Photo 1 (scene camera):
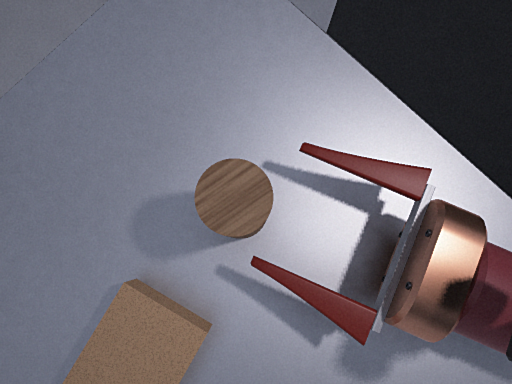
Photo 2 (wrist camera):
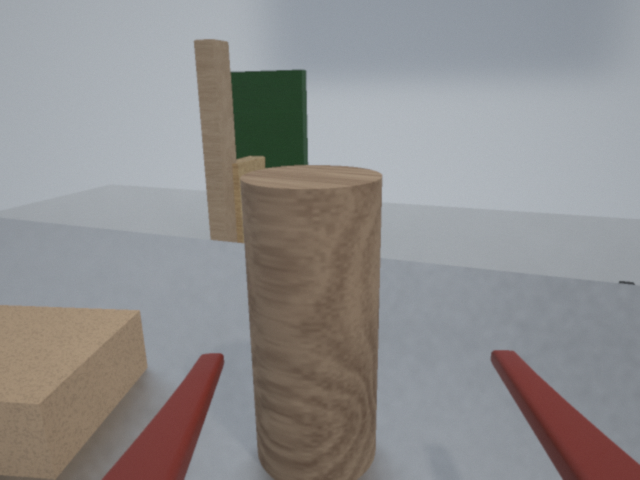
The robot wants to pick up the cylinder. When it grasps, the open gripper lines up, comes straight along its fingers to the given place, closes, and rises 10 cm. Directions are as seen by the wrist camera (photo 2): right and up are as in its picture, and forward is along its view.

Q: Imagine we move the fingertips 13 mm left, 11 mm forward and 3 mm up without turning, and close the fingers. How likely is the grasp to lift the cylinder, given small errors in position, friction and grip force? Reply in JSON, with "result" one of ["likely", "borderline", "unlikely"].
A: {"result": "borderline"}
